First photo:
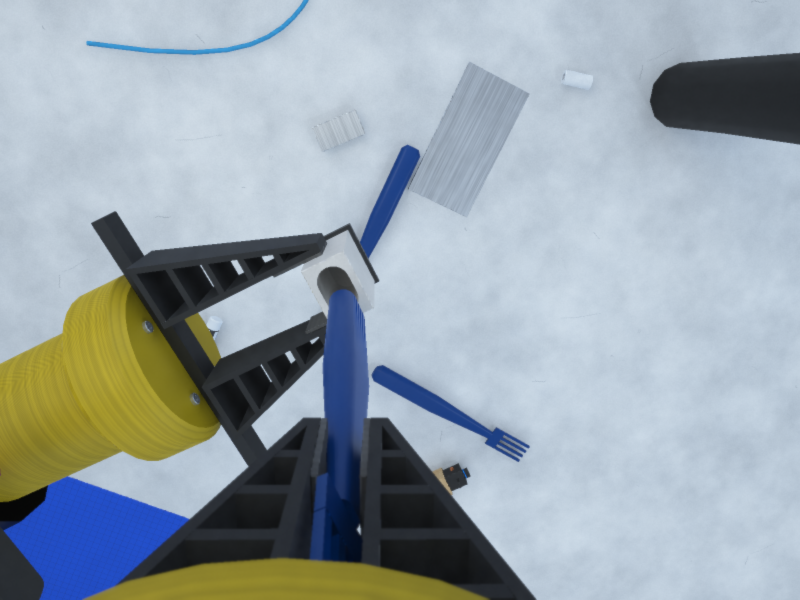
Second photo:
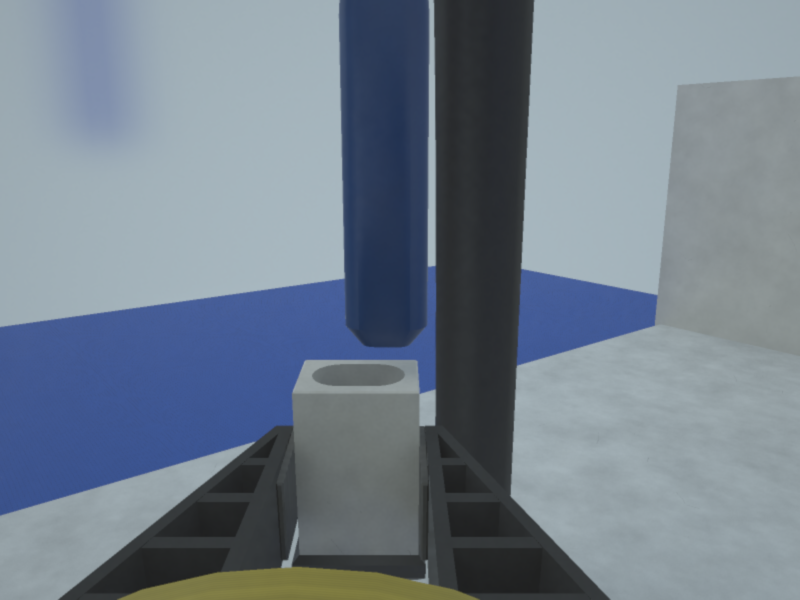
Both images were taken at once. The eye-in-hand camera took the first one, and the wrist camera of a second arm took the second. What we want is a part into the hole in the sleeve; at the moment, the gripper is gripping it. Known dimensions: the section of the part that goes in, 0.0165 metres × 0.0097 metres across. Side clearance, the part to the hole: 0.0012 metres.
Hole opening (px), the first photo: (337,290)
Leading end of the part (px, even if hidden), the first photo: (347,307)
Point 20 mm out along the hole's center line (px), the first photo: (334,307)
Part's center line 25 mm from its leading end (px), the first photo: (346,331)
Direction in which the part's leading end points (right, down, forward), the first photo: [-0.07, -0.29, 0.96]
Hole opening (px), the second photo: (358,374)
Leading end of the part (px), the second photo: (386,343)
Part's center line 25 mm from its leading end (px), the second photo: (385,219)
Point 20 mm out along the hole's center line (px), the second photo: (356,278)
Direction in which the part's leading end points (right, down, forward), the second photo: [0.00, 0.97, 0.22]
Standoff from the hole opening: 6.3 mm
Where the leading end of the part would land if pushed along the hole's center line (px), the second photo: (386,372)
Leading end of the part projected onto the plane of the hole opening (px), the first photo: (347,302)
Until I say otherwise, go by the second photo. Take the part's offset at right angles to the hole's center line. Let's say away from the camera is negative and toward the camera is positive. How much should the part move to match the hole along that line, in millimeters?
+0.9 mm
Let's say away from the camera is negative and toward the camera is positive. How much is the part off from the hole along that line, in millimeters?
-0.9 mm
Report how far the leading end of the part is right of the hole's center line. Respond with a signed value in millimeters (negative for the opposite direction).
+5.7
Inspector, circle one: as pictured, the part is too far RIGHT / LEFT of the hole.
Right
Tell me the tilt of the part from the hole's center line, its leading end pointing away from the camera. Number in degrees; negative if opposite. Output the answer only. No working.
-2
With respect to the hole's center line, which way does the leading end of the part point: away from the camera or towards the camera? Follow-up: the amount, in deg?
2 degrees towards
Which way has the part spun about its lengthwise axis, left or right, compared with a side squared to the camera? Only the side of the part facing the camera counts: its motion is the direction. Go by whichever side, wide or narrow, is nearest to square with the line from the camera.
Left
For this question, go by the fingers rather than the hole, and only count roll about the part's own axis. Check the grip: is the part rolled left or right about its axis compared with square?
Right
